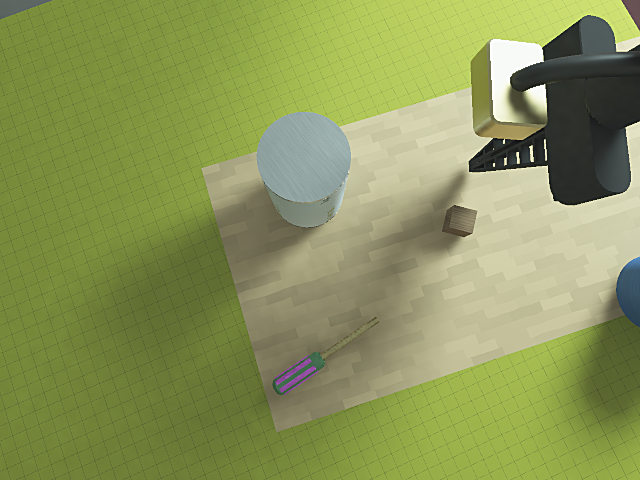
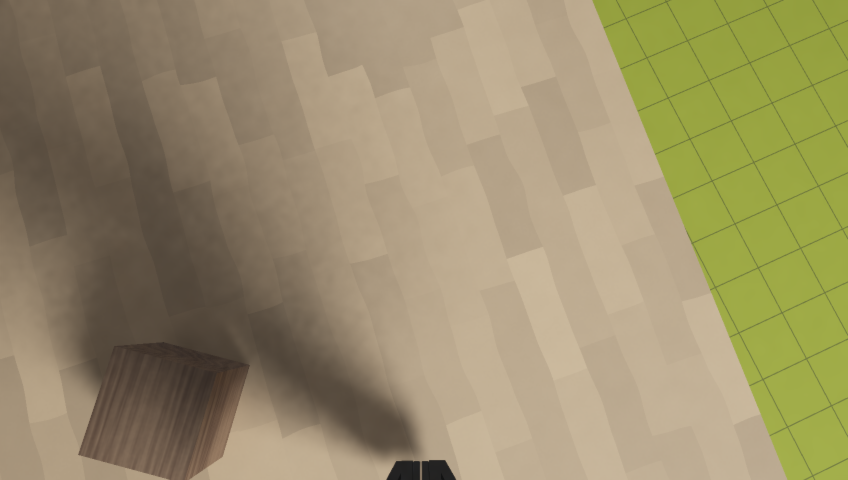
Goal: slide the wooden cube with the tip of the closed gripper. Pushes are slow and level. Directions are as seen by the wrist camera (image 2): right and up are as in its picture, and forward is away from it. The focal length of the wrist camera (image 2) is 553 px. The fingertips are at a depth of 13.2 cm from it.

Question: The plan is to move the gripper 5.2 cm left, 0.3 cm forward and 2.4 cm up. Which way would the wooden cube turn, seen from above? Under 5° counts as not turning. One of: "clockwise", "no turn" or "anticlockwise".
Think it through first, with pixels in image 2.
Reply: The push goes from (420, 476) to (210, 373).
In image 2, it goes mostly left.
The center of mass is at (172, 405). Projected to the push's height, it's at (178, 403).
The push's line passes above the center of mass.
Pushing left, above the center of mass, turns it counterclockwise.
Answer: anticlockwise
